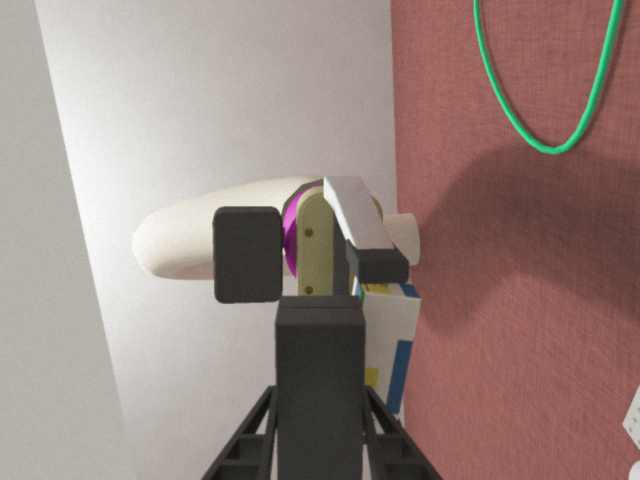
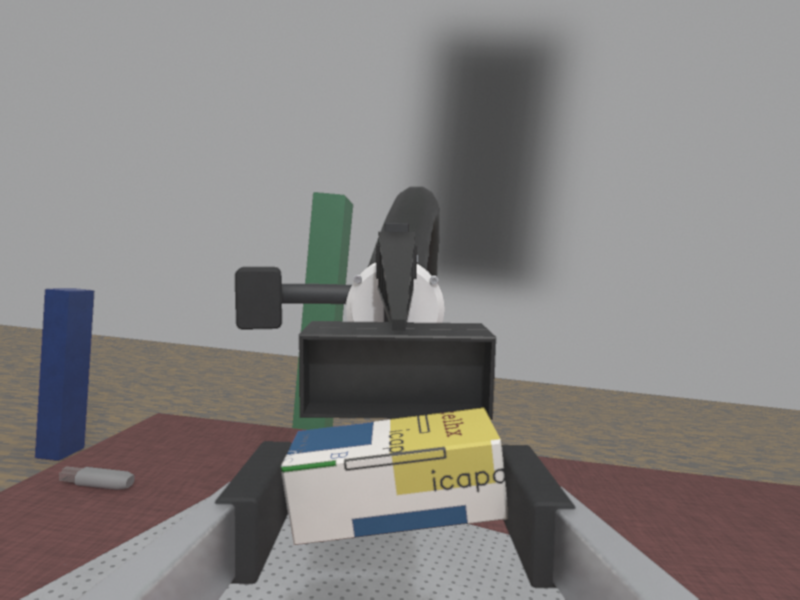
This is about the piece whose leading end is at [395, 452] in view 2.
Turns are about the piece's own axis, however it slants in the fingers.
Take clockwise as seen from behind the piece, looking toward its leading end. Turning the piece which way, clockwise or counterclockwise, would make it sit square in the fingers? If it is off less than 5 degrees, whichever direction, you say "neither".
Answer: clockwise
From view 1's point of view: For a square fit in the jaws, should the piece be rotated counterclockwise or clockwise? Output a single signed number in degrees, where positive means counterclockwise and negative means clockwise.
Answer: +8
